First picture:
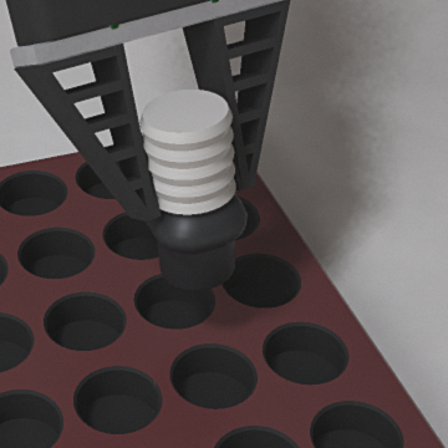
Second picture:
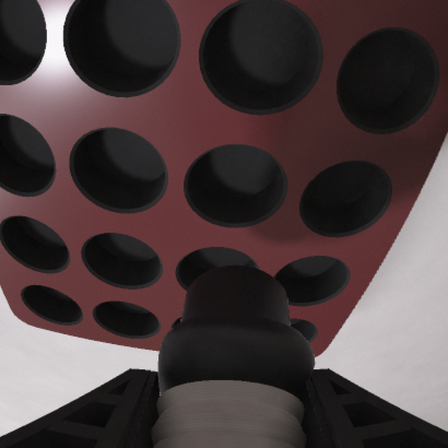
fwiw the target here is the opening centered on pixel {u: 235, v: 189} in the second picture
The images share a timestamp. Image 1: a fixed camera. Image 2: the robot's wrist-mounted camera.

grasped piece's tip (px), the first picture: (197, 268)
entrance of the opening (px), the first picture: (174, 299)
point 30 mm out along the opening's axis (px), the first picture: (177, 237)
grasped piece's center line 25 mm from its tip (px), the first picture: (192, 206)
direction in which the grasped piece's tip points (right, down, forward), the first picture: [0.11, 0.80, 0.59]
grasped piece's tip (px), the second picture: (236, 300)
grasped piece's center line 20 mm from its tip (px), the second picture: (233, 366)
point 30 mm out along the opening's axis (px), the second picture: (237, 270)
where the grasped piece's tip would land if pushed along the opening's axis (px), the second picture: (235, 227)
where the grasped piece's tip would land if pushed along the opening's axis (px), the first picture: (194, 325)

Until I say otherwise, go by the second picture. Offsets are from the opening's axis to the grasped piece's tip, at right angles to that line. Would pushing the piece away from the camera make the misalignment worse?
Yes

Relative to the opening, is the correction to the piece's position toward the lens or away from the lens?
Toward the lens

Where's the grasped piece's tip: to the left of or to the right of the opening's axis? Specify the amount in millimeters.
0.3 mm left

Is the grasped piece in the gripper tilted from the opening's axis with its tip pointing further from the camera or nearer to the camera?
further

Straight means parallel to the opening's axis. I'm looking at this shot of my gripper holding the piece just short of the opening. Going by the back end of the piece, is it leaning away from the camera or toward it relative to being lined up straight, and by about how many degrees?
Toward the camera, 7°

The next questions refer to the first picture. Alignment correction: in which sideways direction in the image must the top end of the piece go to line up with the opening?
Right
